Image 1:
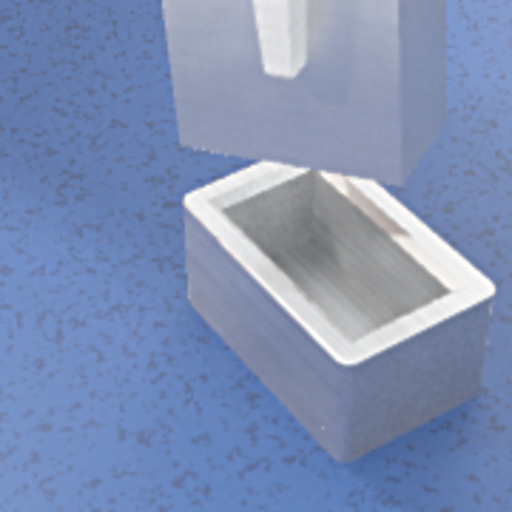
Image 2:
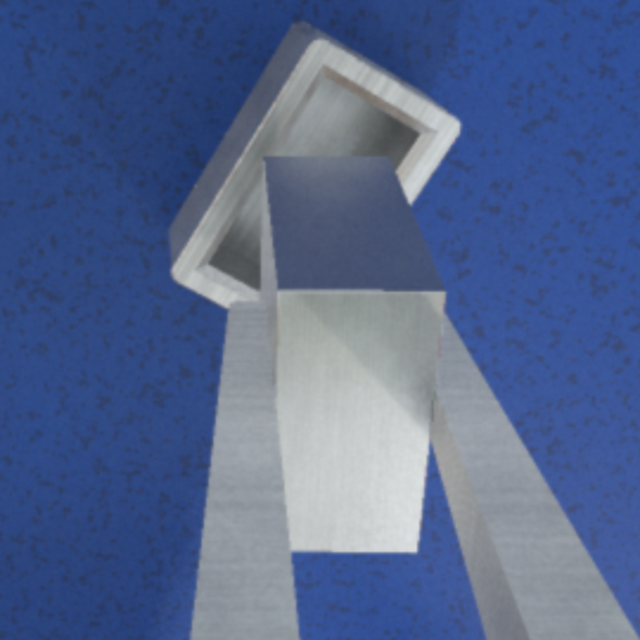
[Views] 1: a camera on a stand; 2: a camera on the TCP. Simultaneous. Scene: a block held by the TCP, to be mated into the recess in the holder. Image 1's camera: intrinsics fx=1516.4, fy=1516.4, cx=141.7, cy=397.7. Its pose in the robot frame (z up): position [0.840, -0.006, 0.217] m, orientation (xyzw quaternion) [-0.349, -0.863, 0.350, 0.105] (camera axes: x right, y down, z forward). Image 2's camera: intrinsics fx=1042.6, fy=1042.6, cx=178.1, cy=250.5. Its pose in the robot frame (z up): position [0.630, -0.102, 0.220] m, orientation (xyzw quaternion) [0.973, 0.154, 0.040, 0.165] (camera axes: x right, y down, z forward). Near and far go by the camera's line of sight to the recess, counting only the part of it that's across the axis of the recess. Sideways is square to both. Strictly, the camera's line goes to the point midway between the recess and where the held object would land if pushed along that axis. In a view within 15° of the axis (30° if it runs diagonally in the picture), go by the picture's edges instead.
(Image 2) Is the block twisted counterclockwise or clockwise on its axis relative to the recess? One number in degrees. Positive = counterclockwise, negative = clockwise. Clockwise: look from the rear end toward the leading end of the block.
31

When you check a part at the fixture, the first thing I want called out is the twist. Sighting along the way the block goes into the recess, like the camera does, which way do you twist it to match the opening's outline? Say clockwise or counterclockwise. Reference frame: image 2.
clockwise

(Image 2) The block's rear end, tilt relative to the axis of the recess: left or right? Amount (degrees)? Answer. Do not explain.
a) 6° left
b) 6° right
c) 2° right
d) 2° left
a

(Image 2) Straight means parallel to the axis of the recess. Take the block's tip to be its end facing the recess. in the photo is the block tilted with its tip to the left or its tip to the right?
right

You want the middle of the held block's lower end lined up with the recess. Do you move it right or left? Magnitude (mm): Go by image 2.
4.1 mm right

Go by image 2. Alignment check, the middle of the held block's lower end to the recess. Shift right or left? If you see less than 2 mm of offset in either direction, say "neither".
Right

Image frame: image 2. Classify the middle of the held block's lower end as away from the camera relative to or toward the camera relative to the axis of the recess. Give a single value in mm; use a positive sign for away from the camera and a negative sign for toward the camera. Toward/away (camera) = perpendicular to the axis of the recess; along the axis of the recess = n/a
4.1

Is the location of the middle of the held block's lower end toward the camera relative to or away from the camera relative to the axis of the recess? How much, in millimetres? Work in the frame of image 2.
4.1 mm away

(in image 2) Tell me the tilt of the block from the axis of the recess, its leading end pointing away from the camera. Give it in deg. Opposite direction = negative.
-4
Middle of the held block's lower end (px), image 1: (312, 135)
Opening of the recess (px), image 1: (332, 241)
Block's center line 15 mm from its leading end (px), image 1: (307, 60)
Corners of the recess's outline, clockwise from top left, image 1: (219, 202), (314, 160), (453, 283), (353, 332)
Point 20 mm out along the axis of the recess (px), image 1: (336, 156)
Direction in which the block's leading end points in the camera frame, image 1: [0.13, 0.75, 0.65]
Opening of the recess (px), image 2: (313, 203)
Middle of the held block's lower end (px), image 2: (320, 268)
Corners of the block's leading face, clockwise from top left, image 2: (263, 156), (389, 156), (372, 371), (258, 370)
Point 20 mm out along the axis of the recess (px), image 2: (330, 235)
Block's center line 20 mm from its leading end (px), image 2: (331, 324)
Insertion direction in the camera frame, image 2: [-0.03, -0.33, 0.94]
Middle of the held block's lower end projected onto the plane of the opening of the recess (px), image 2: (303, 230)
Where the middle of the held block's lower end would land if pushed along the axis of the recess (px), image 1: (309, 227)

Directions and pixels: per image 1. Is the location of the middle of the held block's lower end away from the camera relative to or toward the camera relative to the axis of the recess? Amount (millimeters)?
3.9 mm away

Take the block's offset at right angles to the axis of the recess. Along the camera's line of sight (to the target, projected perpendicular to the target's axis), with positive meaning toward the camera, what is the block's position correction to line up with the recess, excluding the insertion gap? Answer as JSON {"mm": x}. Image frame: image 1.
{"mm": 3.9}
